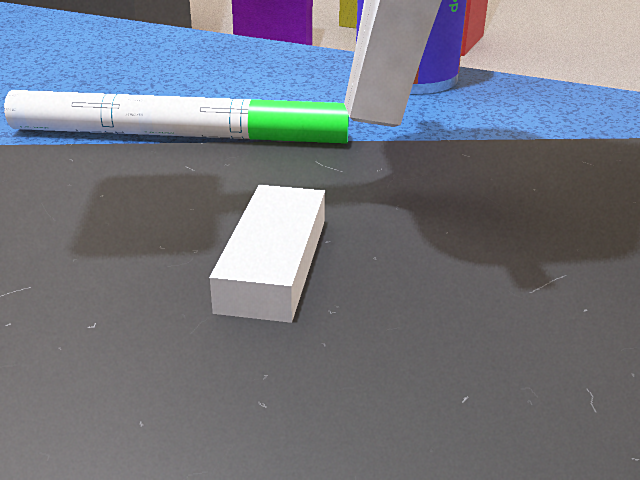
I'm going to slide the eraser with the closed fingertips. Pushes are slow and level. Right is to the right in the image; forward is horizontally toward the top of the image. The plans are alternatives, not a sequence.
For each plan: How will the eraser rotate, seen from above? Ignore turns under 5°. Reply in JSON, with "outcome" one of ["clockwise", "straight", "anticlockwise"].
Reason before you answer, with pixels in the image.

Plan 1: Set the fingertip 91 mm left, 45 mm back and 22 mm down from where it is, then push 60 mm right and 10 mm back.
Center of mass: (273, 246)
Path: (68, 241) to (271, 261)
Looking along the push, its line passes 10 mm right of the center of mass.
Pushing on the right turns it counterclockwise.
Answer: {"outcome": "anticlockwise"}

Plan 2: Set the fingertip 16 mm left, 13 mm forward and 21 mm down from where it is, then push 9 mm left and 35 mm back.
Center of mass: (273, 246)
Path: (322, 159) to (295, 205)
The line of the push goes through the center of mass.
That leaves almost no lever to turn it.
Answer: {"outcome": "straight"}
